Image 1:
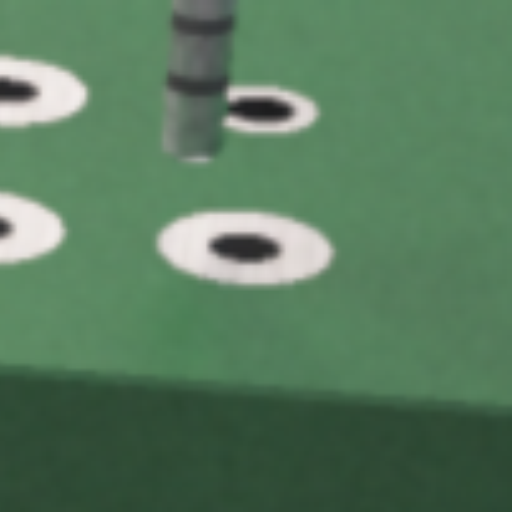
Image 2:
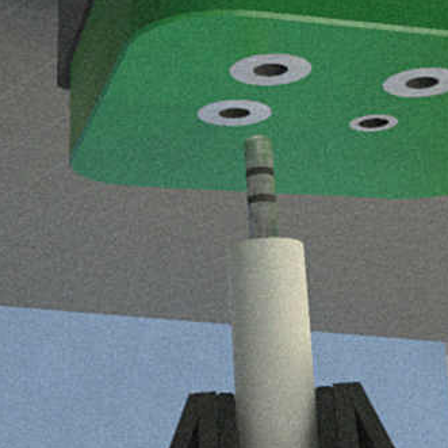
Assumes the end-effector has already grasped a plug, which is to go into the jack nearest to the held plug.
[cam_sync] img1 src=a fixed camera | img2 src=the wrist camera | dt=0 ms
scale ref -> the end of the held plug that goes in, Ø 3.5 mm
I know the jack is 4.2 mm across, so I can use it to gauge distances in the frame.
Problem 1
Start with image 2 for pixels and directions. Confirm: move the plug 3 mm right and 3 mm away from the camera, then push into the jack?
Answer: No. That move goes the wrong way. Shift the plug 3 mm left and 3 mm away from the camera. Then push it straight in.
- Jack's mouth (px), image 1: x=245, y=248
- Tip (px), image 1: x=191, y=155
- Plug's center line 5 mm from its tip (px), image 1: x=199, y=70
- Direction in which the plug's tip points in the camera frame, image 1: [0.03, 0.84, 0.53]
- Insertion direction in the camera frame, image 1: [0.01, 0.83, 0.56]
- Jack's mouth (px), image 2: x=234, y=112
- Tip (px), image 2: x=257, y=138
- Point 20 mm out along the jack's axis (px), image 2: x=239, y=264
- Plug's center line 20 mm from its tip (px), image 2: x=268, y=296
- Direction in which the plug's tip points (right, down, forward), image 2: [-0.06, -0.95, 0.32]
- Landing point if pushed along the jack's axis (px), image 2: x=256, y=104
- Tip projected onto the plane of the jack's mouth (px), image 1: x=183, y=230
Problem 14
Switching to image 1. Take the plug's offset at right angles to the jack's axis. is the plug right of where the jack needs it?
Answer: no
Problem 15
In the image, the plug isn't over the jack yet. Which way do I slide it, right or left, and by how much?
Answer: Right, 3 mm
